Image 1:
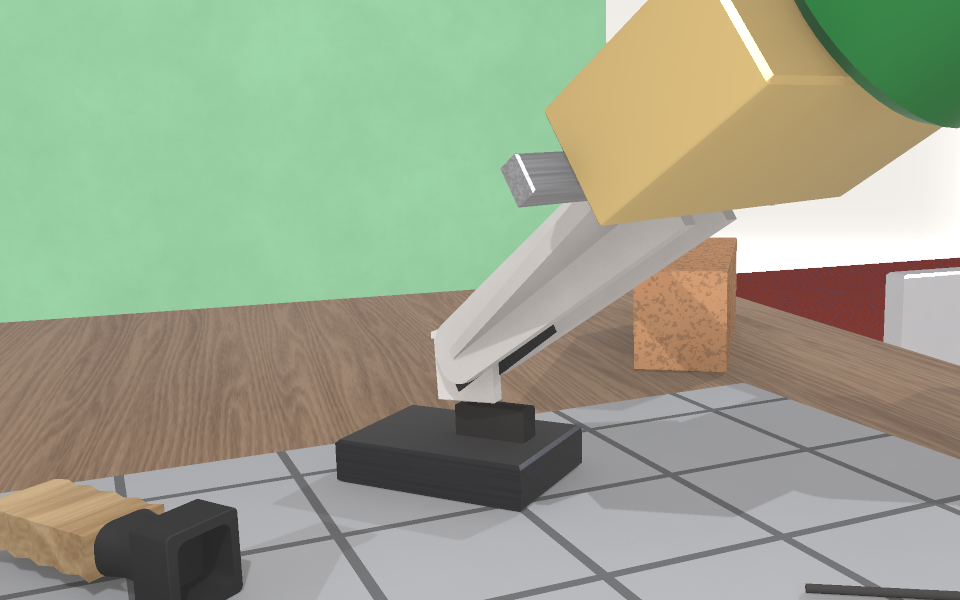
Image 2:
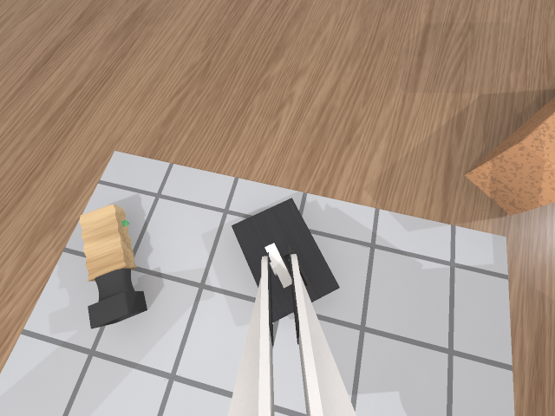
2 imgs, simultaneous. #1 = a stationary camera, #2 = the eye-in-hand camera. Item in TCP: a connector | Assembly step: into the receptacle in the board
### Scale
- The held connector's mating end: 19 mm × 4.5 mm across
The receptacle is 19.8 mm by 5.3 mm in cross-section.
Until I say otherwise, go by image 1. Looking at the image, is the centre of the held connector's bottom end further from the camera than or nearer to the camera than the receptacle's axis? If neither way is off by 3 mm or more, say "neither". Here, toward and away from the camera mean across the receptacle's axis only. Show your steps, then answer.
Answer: Leading end at [469, 399], receptacle at [494, 405]
Gap along the axis ≈ 3.1 mm
Pushed straight in, it lands at [470, 410]
Its miss has a component of 4.0 px nearer to the camera
Scale that way ≈ 0.92 px/mm
Offset = 4.0 / 0.92 = 4.3 mm
Final answer: nearer

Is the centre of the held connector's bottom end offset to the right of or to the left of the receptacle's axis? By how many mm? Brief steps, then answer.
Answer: Leading end at [469, 399], receptacle at [494, 405]
Gap along the axis ≈ 3.1 mm
Pushed straight in, it lands at [470, 410]
Its miss has a component of 24.4 px to the left
Scale that way ≈ 3.34 px/mm
Offset = 24.4 / 3.34 = 7.3 mm
Final answer: 7.3 mm left

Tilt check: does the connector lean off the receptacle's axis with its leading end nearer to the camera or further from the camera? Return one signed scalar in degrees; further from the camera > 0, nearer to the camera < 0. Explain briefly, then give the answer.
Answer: If it were straight, the connector would be seen about 75° from end-on
It's seen about 75° from end-on
Its back end leans 75 - 75 = 0°
Final answer: 0

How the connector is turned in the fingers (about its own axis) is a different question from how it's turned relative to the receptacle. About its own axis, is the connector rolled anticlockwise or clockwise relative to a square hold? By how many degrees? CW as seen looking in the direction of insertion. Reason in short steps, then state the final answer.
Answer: Across its leading end, its midline runs from [442, 397] to [498, 401]
Square in the fingers, that would run from [450, 395] to [490, 404]
So it's rolled about 22° anticlockwise
Final answer: 22 deg anticlockwise

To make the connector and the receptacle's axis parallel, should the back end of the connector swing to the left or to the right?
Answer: right

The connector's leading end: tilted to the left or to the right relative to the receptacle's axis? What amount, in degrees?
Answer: 2 deg right
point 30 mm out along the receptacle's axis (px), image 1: [491, 307]
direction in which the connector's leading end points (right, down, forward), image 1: [0.07, 0.99, 0.15]
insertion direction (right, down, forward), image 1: [0.03, 0.99, 0.17]
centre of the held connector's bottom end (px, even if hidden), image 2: [279, 268]
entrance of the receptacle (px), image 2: [295, 270]
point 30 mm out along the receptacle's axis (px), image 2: [299, 266]
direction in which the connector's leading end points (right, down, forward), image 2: [0.04, 0.34, 0.94]
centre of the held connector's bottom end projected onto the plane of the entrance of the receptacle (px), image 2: [280, 269]

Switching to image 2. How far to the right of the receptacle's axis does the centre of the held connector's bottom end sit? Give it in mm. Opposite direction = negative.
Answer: -8.5
